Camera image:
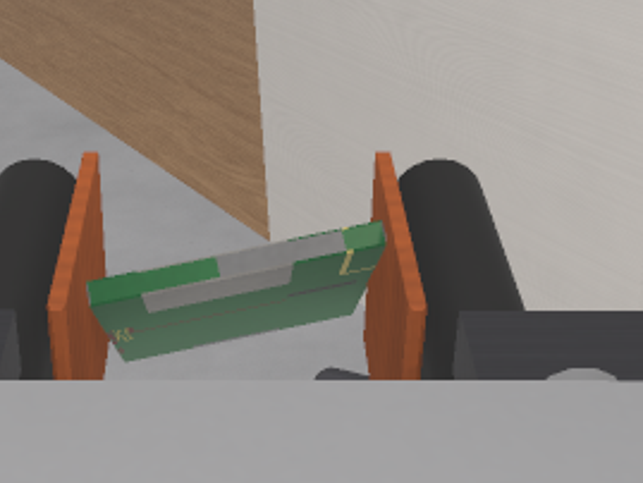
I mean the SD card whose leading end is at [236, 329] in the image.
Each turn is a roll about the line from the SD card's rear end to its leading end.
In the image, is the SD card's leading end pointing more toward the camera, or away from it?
away
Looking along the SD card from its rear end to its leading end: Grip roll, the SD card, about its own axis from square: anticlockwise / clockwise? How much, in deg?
anticlockwise, 12°
